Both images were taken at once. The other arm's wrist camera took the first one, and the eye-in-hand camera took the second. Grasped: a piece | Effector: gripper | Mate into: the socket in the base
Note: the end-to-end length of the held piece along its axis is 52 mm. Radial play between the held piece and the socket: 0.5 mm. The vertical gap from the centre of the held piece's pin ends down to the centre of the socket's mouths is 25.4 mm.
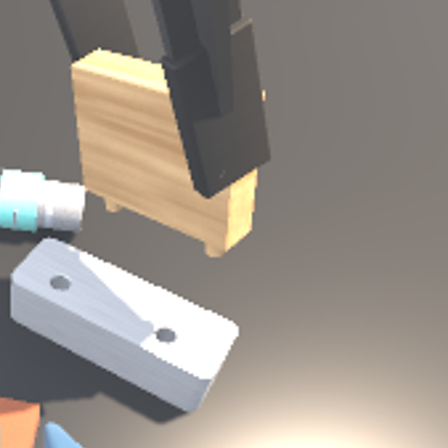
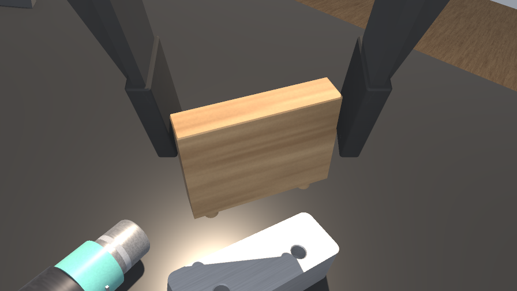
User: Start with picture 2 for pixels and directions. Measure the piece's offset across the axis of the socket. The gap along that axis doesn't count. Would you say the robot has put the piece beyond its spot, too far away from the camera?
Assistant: Yes
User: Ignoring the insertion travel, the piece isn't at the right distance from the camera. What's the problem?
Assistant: It's too far from the camera.
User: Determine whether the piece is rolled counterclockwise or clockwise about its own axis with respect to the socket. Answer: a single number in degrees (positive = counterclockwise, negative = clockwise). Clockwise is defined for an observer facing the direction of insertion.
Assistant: -14
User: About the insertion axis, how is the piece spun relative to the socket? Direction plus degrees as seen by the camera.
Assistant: CW 14°
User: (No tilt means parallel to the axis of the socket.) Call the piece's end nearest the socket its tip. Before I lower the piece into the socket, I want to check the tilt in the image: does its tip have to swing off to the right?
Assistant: No
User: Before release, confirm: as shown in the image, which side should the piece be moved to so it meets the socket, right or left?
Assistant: Right
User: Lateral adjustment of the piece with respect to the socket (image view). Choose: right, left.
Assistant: Right
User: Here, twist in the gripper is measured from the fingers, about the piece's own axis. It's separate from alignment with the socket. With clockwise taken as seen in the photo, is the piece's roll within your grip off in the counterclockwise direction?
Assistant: Yes
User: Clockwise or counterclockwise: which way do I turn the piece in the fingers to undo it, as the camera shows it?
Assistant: clockwise
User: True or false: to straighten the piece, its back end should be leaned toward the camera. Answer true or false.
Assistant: false
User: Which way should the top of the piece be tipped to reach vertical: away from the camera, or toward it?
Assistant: away
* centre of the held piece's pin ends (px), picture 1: (161, 228)
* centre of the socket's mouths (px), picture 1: (111, 307)
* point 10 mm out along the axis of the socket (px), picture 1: (115, 288)
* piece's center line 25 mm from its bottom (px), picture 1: (161, 162)
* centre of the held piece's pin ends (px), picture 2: (258, 198)
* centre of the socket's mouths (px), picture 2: (262, 270)
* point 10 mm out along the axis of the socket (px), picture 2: (267, 257)
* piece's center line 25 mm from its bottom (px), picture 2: (258, 159)
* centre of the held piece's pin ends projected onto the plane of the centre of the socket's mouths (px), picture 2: (248, 235)
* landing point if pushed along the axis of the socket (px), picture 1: (147, 280)
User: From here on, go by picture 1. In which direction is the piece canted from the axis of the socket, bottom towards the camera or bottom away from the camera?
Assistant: towards
